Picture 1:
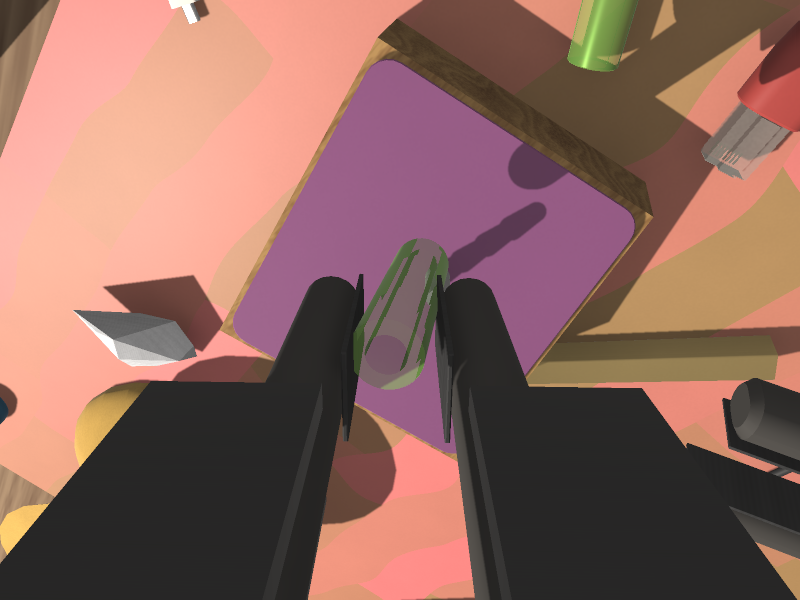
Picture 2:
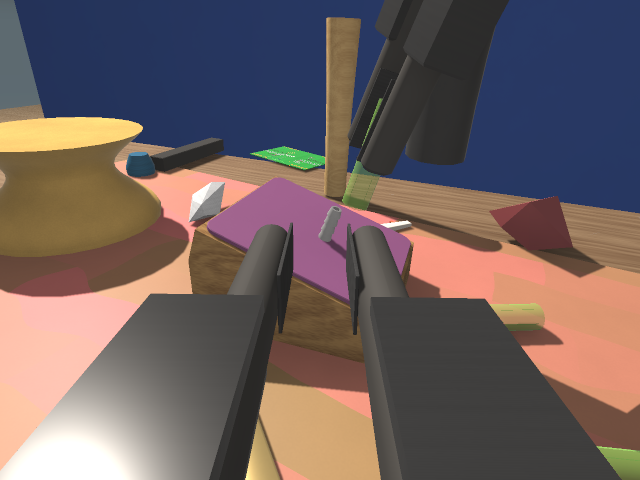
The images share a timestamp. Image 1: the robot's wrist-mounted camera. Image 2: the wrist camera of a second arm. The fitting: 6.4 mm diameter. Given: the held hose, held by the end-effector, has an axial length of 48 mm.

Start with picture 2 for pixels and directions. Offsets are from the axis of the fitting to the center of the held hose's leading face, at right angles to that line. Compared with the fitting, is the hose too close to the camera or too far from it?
Too far
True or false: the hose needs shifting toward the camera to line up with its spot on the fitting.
True
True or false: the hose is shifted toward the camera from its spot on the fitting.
False
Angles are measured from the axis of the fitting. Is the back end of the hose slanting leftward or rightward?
It slants leftward.
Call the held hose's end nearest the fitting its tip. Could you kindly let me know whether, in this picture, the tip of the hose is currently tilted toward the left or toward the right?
The tip is tilted toward the right.
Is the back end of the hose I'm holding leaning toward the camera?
No.
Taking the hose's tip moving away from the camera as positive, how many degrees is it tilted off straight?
-4.7°
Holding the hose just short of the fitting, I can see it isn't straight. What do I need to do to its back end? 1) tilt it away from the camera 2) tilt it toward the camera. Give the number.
2
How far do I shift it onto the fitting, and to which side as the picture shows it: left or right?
6.8 mm to the left
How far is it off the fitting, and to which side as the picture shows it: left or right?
6.8 mm to the right
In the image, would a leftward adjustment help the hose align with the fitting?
Yes
